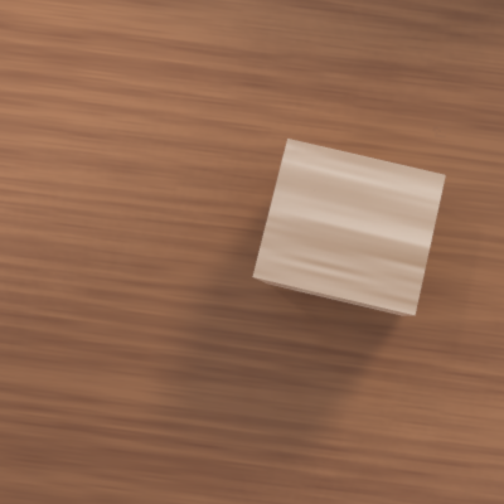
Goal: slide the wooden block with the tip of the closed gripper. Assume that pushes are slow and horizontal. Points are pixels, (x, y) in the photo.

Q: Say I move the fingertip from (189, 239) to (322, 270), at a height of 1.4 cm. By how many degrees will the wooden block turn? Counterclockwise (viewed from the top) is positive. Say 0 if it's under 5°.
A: 28
